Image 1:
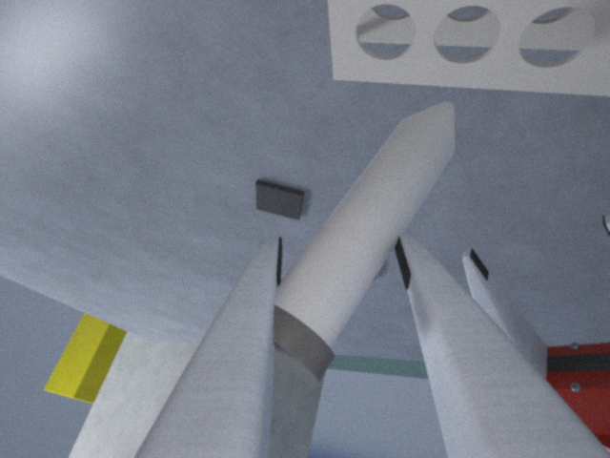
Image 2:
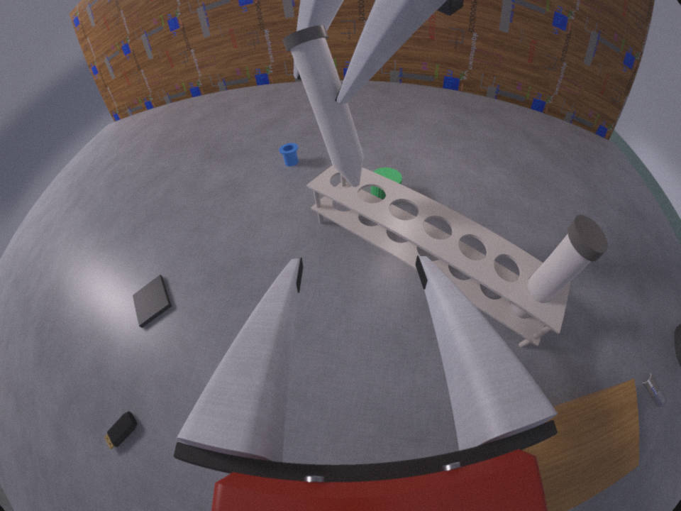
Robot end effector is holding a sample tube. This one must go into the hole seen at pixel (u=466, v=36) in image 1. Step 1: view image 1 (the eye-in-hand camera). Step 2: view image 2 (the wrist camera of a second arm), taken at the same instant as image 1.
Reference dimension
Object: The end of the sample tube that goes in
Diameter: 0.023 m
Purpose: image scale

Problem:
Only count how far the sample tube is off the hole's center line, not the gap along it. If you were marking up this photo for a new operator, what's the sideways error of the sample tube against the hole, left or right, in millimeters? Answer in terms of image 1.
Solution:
Left, 4.8 mm
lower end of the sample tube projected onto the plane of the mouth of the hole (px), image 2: (356, 203)
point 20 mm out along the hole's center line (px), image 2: (372, 174)
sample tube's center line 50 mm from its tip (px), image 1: (388, 193)
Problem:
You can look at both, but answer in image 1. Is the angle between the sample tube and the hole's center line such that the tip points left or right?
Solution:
right
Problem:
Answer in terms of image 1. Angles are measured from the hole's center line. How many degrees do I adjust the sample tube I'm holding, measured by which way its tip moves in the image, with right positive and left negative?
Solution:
-19.5°
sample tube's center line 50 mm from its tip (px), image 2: (335, 122)
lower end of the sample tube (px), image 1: (447, 107)
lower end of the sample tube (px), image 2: (355, 185)
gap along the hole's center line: 1.97 cm
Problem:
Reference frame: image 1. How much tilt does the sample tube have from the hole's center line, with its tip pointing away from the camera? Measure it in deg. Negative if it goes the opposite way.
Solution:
+4.9
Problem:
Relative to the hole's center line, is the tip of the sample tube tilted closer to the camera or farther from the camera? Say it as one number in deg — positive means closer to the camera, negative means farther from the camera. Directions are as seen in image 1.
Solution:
-4.9
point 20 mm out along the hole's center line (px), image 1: (464, 70)
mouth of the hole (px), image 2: (371, 193)
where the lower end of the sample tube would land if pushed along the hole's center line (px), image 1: (450, 75)
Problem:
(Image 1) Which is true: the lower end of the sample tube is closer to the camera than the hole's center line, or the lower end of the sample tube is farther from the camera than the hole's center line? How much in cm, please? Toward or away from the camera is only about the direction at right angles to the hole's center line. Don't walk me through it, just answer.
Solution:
farther, 1.75 cm
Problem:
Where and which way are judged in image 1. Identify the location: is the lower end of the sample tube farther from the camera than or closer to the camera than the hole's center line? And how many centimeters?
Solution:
farther, 1.75 cm
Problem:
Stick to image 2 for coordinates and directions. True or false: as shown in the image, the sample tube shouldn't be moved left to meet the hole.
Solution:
True
